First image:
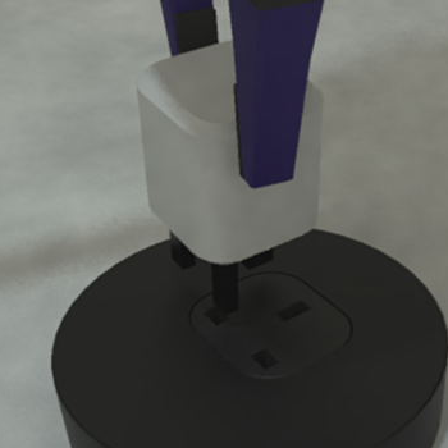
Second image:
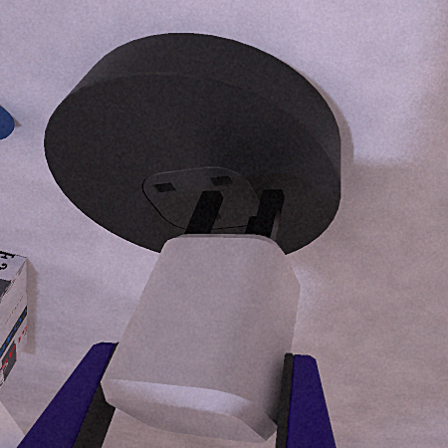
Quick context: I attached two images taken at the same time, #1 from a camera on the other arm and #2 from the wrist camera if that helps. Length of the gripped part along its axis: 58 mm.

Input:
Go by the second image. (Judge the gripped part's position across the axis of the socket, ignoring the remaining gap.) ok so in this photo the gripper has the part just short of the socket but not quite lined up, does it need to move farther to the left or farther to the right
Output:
farther to the left

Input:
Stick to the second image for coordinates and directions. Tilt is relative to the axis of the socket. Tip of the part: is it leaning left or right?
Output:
Right.

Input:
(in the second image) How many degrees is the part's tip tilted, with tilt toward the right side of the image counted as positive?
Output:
4°

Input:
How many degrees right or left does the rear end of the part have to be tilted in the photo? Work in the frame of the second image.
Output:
4° right.

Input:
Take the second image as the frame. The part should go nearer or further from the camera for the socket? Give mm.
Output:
Further, 8.2 mm.

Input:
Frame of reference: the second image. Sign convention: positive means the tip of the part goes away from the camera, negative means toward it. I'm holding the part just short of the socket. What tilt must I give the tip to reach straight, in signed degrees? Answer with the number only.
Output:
2

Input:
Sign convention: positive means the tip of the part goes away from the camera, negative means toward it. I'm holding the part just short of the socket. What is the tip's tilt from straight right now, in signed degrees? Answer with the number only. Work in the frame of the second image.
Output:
-2

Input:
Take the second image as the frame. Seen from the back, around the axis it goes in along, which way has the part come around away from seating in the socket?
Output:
Clockwise

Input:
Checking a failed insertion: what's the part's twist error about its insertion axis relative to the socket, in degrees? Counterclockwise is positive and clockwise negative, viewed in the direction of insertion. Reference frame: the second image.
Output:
-2°
